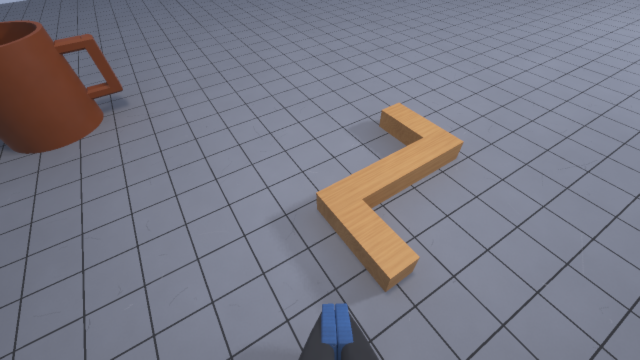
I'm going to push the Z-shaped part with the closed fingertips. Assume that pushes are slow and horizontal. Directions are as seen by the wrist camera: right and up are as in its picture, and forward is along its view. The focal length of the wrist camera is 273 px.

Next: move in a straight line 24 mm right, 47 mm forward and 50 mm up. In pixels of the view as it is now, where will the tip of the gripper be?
(368, 203)

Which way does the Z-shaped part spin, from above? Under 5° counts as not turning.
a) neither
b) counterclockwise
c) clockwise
a

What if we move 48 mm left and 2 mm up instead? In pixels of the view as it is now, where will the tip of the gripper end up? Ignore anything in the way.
(229, 316)

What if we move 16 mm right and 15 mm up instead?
(370, 288)

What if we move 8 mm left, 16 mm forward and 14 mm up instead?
(316, 278)

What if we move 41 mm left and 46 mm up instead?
(246, 222)

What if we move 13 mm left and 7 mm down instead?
(307, 336)
